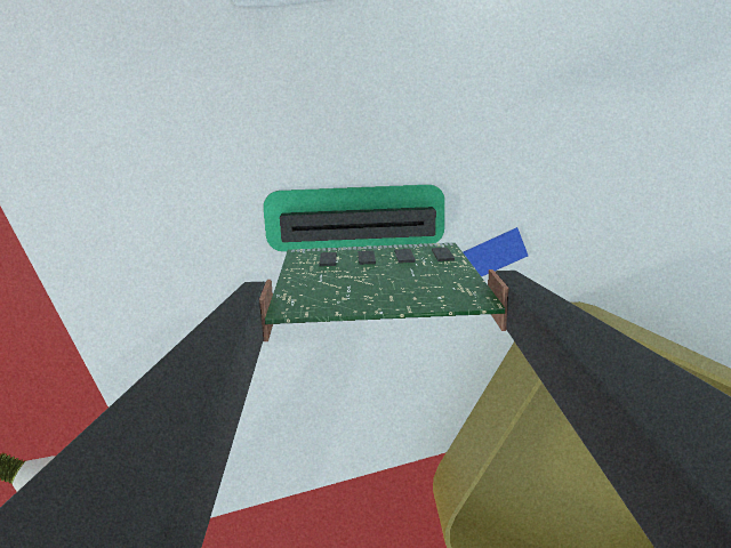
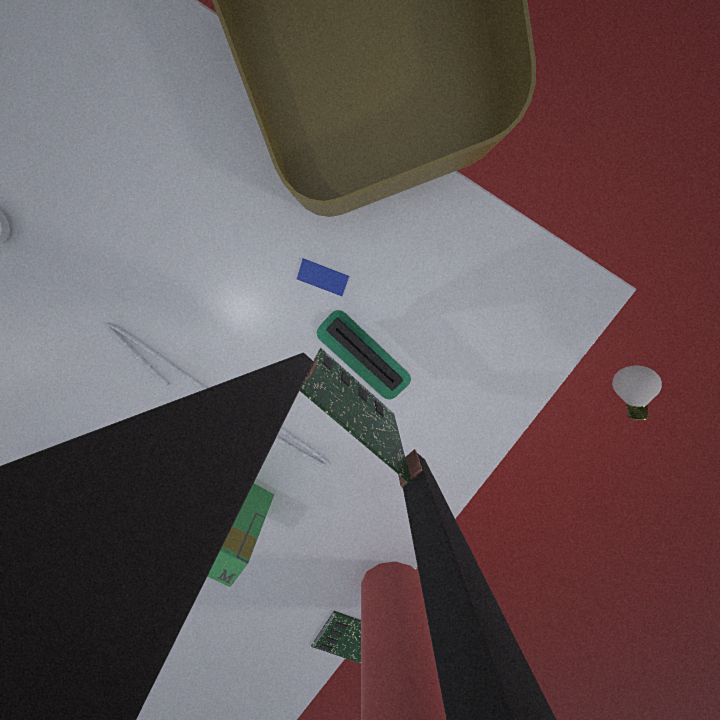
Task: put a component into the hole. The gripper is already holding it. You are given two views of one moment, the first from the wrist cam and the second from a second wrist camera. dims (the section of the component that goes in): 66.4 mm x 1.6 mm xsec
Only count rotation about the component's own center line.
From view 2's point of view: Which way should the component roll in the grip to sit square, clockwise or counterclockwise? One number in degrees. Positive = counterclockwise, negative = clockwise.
0

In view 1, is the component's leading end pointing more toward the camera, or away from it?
Away
